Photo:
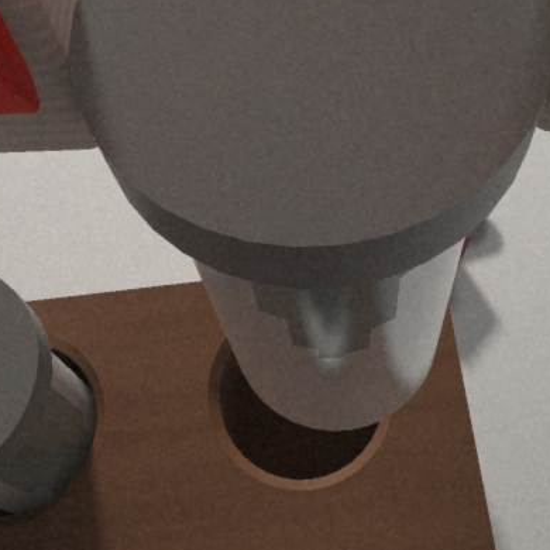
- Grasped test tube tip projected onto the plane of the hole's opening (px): (337, 405)
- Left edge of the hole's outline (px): (218, 390)
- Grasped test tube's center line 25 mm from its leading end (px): (329, 264)
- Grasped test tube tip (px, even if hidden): (334, 326)
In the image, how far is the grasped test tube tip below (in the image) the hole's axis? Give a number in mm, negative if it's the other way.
3.0
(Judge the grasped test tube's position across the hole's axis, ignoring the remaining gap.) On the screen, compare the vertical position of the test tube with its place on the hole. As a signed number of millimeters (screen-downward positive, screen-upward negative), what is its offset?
+3.0 mm
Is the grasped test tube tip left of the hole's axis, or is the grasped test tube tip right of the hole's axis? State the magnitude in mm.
7.0 mm right
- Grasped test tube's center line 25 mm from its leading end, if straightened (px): (332, 266)
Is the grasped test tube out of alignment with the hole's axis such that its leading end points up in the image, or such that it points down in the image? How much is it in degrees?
0.4° down
